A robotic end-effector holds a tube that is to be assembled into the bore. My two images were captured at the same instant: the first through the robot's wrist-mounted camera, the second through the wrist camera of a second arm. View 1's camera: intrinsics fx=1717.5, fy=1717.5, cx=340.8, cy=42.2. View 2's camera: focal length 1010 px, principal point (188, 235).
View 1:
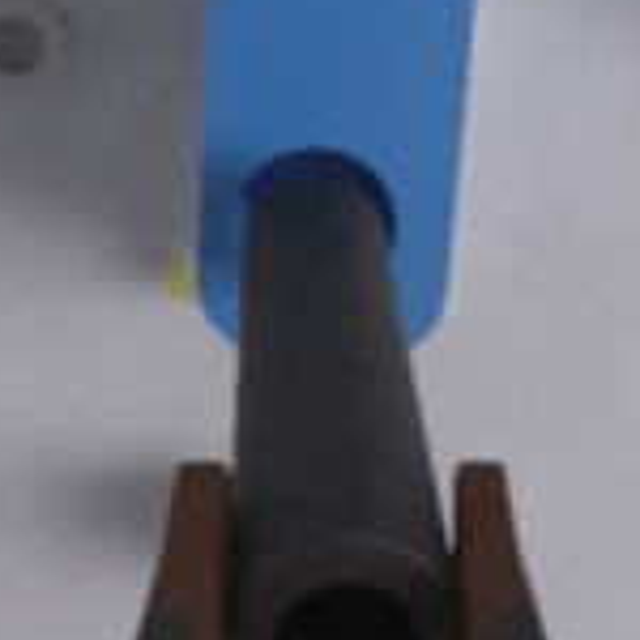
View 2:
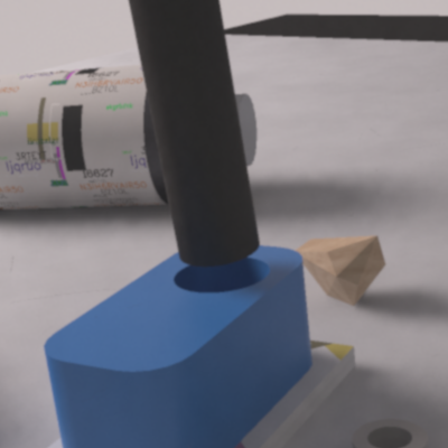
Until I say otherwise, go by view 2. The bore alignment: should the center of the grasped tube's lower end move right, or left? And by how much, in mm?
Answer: left, 0.2 mm
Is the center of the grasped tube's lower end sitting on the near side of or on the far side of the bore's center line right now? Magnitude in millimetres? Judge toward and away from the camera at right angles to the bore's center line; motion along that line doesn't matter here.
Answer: far side, 0.4 mm
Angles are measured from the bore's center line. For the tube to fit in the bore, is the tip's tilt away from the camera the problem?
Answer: Yes
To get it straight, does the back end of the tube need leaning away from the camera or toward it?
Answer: Away from the camera
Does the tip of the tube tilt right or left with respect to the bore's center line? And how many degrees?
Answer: right, 3.2°
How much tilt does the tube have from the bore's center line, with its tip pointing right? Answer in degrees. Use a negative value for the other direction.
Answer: 3.2
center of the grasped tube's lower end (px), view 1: (314, 245)
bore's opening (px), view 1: (314, 226)
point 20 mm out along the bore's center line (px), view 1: (314, 277)
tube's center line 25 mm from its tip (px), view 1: (318, 303)
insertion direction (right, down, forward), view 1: [-0.01, -0.27, 0.96]
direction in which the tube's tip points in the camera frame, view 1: [-0.04, -0.21, 0.98]
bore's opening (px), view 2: (221, 274)
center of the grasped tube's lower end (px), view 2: (219, 249)
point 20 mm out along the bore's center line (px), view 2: (213, 203)
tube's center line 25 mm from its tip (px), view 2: (203, 161)
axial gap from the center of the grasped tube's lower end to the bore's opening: 7.0 mm
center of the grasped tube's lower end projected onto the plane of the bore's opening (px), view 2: (222, 273)
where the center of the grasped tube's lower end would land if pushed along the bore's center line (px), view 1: (314, 228)
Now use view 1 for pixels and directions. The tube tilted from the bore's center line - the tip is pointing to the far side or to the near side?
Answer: far side
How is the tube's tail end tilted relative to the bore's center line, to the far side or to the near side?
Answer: near side
